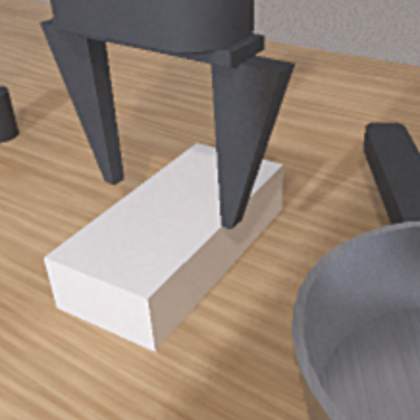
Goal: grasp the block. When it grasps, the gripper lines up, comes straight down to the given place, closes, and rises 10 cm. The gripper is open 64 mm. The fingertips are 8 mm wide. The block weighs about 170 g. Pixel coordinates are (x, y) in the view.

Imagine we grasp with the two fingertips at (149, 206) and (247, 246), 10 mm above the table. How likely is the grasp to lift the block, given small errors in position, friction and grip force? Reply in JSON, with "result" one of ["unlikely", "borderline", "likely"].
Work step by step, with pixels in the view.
Way in: clear.
The fingers overlap it by 18 mm from their tips.
Width at the pads: 54 mm
Once gripped, the pads press on it about 5° from head-on.
Weight: about 170 g
Center of mass: (179, 230), 12 mm horizontally from the middle of where it's gripped
The pads can hold that.
Answer: {"result": "likely"}
